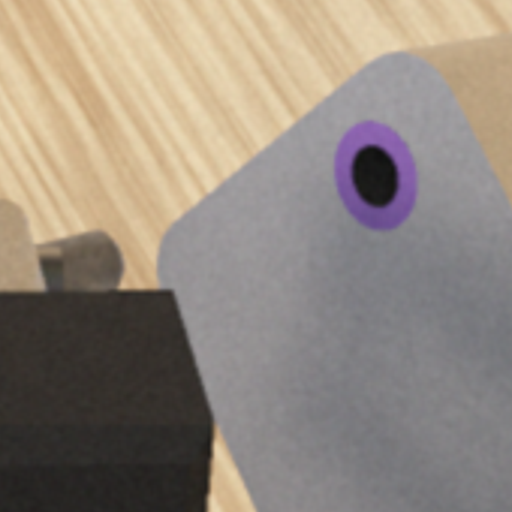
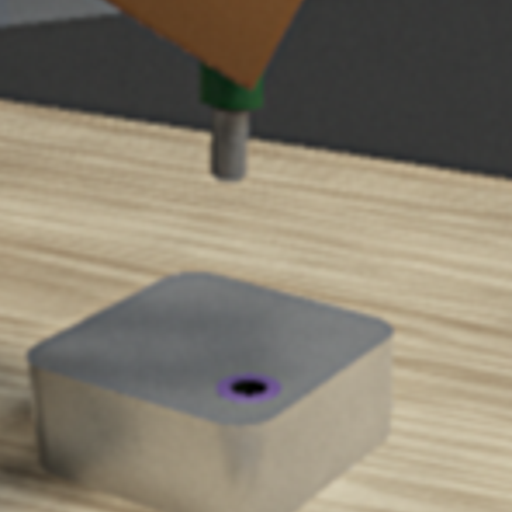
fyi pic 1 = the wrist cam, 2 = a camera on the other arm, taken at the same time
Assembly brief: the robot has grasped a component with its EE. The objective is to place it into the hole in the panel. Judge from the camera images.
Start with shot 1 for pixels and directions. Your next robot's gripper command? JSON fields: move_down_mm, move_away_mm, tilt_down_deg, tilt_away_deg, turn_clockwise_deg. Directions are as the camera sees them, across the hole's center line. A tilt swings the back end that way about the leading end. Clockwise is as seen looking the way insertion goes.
{"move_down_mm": -2.3, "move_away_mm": 0.9, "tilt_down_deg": -2, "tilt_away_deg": -6, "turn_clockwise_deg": 0}
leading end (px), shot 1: (111, 259)
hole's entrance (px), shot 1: (375, 176)
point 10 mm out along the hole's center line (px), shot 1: (297, 192)
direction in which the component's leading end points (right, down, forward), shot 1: [0.88, -0.18, 0.45]
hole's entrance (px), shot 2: (248, 388)
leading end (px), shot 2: (227, 179)
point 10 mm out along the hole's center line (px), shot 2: (246, 329)
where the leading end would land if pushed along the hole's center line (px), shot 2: (235, 384)
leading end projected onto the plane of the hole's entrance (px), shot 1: (387, 198)
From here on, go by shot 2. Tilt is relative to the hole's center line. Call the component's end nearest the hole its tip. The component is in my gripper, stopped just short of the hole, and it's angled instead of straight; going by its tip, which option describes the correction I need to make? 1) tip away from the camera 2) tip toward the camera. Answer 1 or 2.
1
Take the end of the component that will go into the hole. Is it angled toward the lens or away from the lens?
Toward the lens
